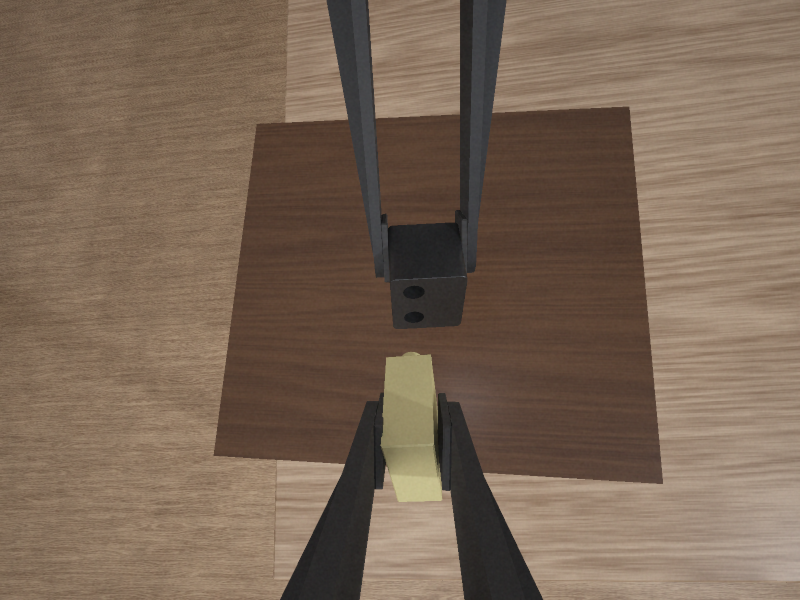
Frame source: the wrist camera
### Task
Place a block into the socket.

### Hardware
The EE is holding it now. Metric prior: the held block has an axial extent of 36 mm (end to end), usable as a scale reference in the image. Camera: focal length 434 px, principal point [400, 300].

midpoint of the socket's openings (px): [414, 305]
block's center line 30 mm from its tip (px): [414, 457]
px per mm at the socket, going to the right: 2.7
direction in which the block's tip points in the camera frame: [0.03, -0.68, 0.74]
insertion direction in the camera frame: [-0.04, -0.81, 0.59]
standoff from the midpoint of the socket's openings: 28.1 mm
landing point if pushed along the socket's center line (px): [409, 304]
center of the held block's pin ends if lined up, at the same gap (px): [419, 373]
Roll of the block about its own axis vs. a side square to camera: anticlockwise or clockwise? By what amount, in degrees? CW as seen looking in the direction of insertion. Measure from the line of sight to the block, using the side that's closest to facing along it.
anticlockwise, 6.1°
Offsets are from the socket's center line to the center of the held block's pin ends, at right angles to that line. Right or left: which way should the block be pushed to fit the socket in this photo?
It should be pushed to the right.
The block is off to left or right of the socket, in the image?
Left
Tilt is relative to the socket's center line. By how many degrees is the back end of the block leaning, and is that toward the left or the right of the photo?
3.2°, toward the left.
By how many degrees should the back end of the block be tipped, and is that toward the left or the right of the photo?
3.2°, toward the right.
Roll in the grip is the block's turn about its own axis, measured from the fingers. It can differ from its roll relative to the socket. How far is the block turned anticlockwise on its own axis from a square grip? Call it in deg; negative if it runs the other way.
6.3
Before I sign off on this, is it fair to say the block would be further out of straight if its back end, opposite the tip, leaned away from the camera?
No
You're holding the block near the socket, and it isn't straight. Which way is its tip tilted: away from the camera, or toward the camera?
away
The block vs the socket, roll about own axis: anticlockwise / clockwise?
anticlockwise
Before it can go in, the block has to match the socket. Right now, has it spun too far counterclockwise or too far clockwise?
counterclockwise
